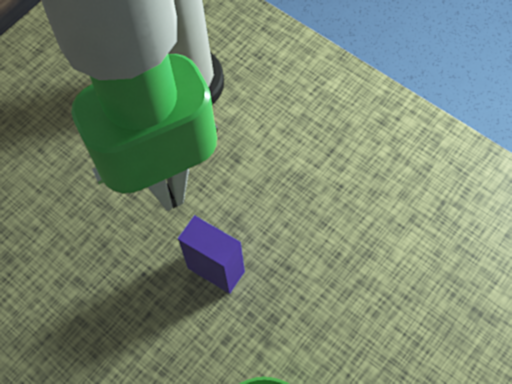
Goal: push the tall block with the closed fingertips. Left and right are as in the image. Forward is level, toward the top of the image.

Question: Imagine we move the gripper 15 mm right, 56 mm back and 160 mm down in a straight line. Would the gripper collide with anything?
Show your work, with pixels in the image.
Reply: Path of the gripper's tip: (171, 200) to (207, 323)
Height above the table: 250 mm to 90 mm
Nothing is in the way.
Answer: No
